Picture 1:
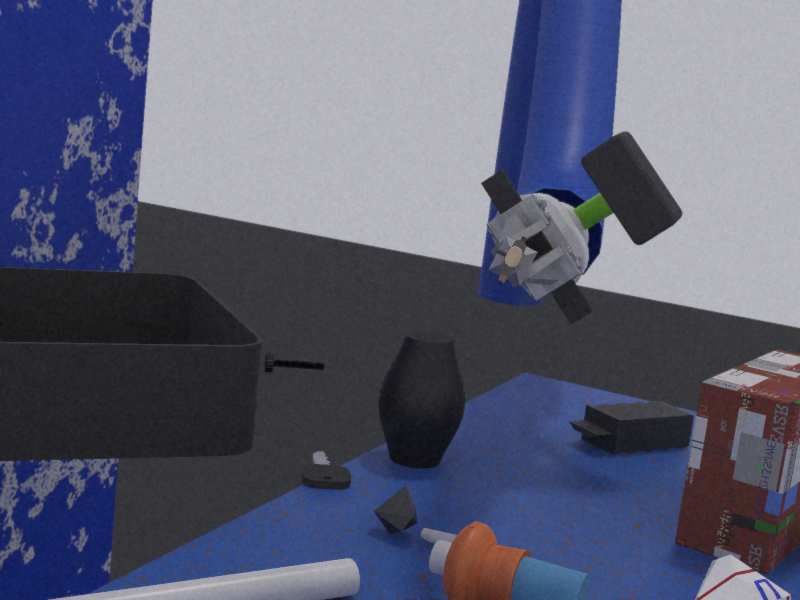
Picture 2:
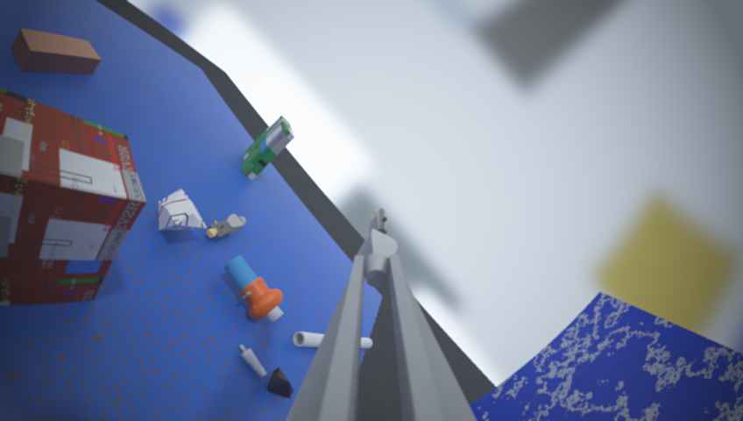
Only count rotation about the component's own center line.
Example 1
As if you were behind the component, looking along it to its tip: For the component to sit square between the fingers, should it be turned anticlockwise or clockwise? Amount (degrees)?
anticlockwise, 30°

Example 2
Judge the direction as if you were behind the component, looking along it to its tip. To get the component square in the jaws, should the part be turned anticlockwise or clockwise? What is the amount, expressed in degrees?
anticlockwise, 30°
